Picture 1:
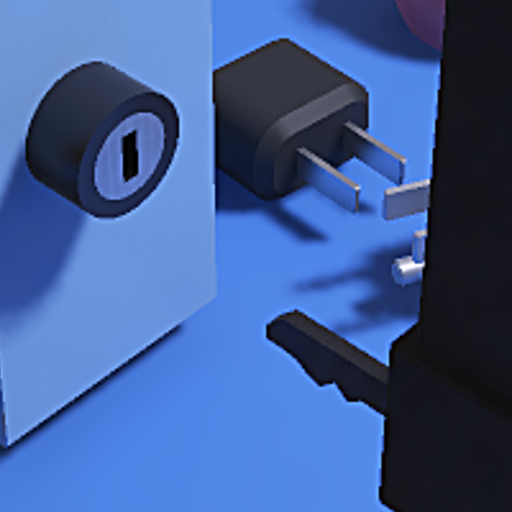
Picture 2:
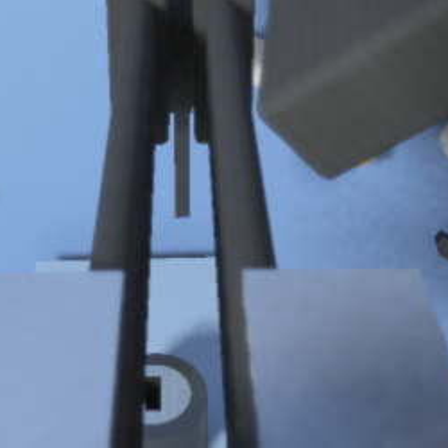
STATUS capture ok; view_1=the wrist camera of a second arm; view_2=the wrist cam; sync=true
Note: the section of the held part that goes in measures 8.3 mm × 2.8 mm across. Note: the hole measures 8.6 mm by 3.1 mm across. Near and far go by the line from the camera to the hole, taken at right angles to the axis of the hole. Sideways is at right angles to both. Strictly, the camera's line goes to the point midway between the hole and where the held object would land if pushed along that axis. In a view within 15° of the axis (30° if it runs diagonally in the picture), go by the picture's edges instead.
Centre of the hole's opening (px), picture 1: (129, 156)
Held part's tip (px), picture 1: (272, 326)
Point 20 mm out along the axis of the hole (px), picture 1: (227, 214)
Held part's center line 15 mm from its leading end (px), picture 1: (355, 378)
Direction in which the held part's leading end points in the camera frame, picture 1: [-0.75, -0.38, 0.54]
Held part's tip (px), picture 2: (182, 214)
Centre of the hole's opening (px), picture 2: (153, 393)
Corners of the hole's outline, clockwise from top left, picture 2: (145, 376), (161, 376), (161, 411), (144, 411)
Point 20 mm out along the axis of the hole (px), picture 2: (151, 308)
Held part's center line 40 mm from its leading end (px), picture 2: (180, 17)
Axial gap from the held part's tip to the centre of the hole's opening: 34.5 mm
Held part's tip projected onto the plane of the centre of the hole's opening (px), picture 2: (183, 360)
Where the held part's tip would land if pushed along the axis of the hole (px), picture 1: (102, 217)

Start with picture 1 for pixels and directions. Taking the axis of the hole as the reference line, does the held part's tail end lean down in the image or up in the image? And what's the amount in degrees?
0 deg

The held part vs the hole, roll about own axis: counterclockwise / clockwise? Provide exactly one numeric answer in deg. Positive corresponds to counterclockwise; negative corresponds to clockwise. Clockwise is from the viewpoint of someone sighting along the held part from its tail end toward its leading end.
-1

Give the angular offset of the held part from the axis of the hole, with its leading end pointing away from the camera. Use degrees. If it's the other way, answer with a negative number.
0

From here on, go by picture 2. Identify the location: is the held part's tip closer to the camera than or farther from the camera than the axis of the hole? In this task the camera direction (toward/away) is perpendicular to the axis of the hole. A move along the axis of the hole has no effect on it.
Farther

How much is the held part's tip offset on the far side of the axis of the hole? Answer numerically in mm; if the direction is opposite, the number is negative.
8.2
